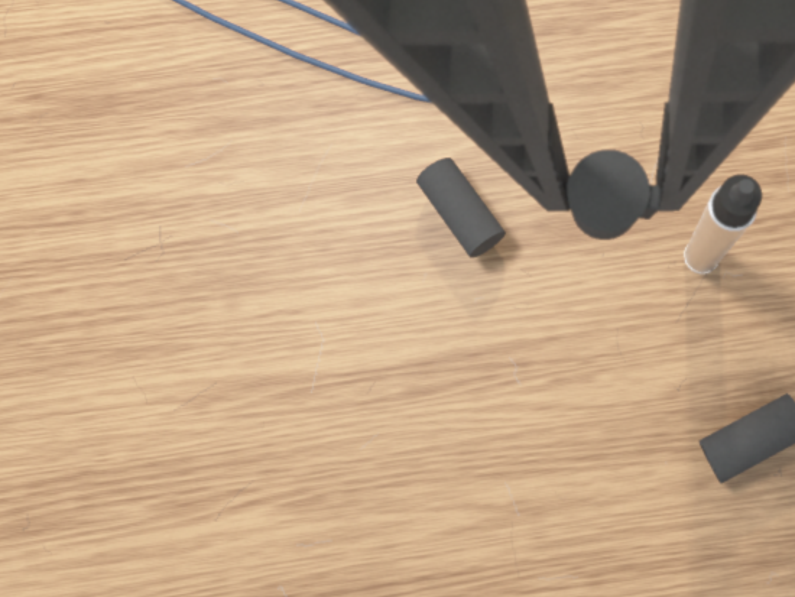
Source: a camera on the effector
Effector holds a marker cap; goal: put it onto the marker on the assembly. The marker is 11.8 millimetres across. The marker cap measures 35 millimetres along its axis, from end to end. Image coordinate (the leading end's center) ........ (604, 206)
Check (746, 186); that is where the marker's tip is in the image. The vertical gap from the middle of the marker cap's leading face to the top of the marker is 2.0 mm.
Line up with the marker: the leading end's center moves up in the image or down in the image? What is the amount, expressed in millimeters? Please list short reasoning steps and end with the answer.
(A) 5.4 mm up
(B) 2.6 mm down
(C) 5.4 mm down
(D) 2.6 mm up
Leading end at (604, 206), marker at (746, 186)
Gap along the axis ≈ 2.0 mm
Pushed straight on, it lands at (604, 208)
Its miss has a component of 22.0 px down in the image
Scale that way ≈ 4.11 px/mm
Offset = 22.0 / 4.11 = 5.4 mm
=> A

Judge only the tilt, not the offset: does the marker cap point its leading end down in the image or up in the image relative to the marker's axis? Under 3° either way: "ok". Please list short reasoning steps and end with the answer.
Leading end at (604, 206)
30 mm back along its center line: (608, 193)
If it were straight, that would be at (601, 174)
The difference has a component of 18.2 px down in the image
At about 4.94 px/mm, that's 18.2 / 4.94 = 3.7 mm
Its top leans asin(3.7 / 30) = 7° that way, so its leading end points up in the image
=> up

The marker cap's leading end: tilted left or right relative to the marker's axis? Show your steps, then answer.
Leading end at (604, 206)
30 mm back along its center line: (608, 193)
If it were straight, that would be at (601, 174)
The difference has a component of 6.9 px right
At about 5.08 px/mm, that's 6.9 / 5.08 = 1.4 mm
Its top leans asin(1.4 / 30) = 3° that way, so its leading end points left
=> left

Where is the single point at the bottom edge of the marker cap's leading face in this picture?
(604, 240)

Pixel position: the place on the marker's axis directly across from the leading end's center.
(747, 184)
